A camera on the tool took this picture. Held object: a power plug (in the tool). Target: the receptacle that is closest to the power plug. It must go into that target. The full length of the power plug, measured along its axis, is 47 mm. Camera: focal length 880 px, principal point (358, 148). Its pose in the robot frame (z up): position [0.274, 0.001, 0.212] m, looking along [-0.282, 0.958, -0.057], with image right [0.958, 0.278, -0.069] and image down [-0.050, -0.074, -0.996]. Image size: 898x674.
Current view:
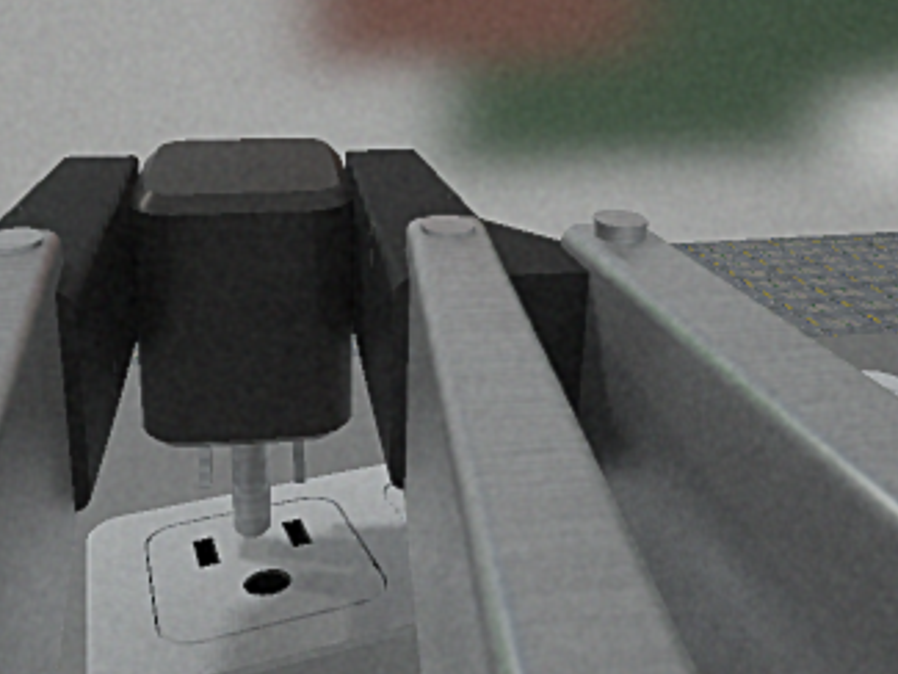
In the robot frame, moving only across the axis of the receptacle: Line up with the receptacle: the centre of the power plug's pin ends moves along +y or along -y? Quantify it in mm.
1 mm -y
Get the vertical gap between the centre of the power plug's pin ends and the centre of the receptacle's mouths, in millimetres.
8
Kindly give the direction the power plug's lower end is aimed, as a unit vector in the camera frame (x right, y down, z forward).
[-0.01, 0.97, 0.26]
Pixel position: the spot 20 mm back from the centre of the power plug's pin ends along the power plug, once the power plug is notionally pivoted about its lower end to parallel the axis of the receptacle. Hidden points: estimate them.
(241, 351)
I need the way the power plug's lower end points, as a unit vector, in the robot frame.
[-0.13, 0.18, -0.98]
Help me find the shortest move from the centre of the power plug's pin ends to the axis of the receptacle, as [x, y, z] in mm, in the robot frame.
[0.8, -1.2, 0.0]
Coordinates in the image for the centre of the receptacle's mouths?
(259, 559)
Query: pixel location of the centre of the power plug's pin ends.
(252, 497)
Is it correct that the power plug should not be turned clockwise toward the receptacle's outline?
Yes
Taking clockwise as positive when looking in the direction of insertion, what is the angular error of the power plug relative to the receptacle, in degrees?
11°
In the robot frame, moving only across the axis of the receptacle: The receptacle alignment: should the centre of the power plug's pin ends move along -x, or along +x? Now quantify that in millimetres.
1 mm +x
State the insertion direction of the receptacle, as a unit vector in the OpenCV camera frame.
[0.07, 1.00, 0.06]
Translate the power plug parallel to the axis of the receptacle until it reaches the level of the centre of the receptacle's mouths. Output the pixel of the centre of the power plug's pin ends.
(257, 554)
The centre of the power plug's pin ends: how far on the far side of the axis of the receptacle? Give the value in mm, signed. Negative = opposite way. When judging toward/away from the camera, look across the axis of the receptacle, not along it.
1
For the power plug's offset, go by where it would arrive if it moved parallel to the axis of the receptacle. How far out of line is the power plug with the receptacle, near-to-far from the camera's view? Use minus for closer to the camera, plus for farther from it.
+1 mm
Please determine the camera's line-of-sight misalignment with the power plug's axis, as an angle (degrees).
53
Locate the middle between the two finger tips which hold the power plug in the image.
(245, 228)
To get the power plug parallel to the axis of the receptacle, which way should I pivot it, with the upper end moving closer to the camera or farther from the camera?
Farther
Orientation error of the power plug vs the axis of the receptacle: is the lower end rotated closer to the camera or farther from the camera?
Farther
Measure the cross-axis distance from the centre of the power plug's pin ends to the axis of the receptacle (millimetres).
1
